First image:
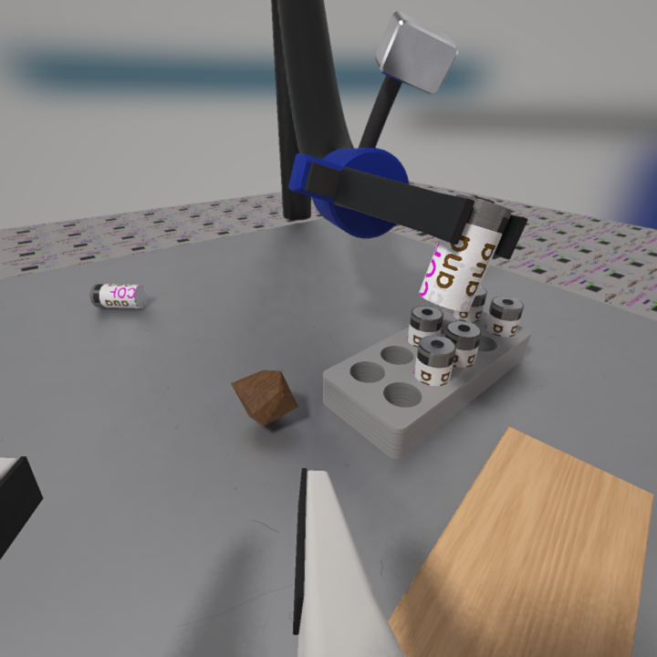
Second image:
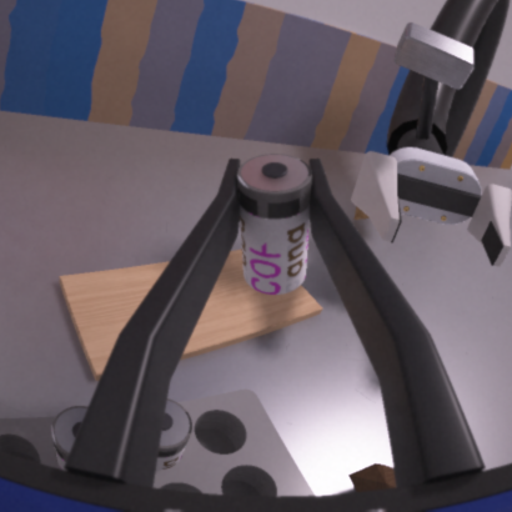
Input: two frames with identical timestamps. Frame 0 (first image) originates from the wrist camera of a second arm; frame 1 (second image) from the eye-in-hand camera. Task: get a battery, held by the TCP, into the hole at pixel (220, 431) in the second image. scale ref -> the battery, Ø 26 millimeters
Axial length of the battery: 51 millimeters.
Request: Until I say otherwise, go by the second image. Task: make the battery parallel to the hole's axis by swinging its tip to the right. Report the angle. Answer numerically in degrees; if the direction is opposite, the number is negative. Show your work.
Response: Tip at (274, 272)
50 mm back along its center line: (274, 171)
If it were straight, that would be at (316, 170)
The difference has a component of 36.8 px to the left
At about 2.81 px/mm, that's 36.8 / 2.81 = 13.1 mm
Its rear end leans asin(13.1 / 50) = 15° that way, so its tip points to the right
Final answer: -15
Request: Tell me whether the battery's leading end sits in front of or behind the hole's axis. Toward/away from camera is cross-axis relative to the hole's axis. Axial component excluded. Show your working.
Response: The second image: tip at (274, 272), hole at (220, 431)
The first image: tip at (443, 302), hole at (402, 394)
Let g be the gap along the axis, d the offset away from the second image's camera, and s the offset to the right in the second image
s ≈ -8.5 mm
In the second image it looks 68.6 mm out along the axis: 0.49 g + 0.87 d + 0.03 s = 68.6
In the first image it looks 48.9 mm out along the axis: 0.77 g - 0.63 d - 0.12 s = 48.9
Solving: g = 86.9 mm, d = 30.2 mm
Final answer: Behind
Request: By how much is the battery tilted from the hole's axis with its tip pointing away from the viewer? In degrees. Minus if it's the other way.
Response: 11
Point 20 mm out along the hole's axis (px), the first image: (405, 371)
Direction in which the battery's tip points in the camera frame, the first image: [-0.28, 0.90, 0.34]
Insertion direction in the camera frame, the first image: [-0.01, 0.86, 0.51]
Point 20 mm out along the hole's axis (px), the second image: (230, 413)
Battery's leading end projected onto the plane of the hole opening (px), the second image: (225, 383)
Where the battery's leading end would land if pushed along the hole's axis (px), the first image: (421, 426)
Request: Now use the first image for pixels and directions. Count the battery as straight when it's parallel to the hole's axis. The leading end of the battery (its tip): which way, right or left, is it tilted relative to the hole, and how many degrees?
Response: Left, 12°
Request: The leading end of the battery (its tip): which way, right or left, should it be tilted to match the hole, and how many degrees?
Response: Right, 12°
